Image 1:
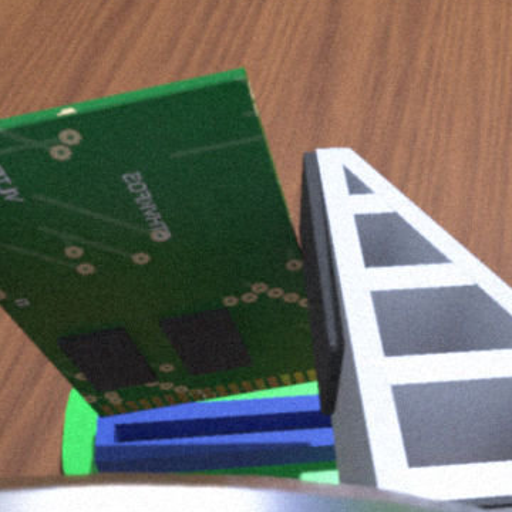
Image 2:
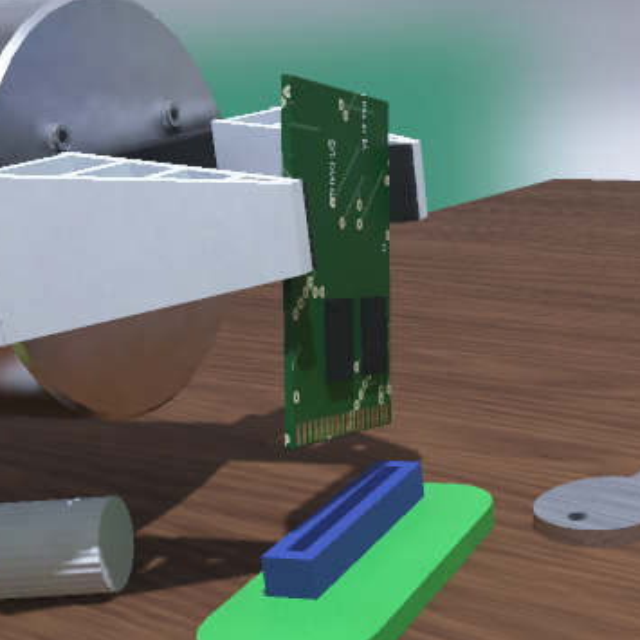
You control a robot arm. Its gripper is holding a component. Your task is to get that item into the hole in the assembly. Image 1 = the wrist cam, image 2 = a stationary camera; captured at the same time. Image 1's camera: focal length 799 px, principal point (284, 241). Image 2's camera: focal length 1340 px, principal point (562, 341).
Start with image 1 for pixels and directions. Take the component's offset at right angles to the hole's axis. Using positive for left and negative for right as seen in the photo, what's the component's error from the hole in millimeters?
+2.0 mm
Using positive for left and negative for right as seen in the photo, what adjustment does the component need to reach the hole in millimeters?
-2.0 mm
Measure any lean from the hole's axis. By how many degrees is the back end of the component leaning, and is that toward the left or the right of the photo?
12°, toward the left.
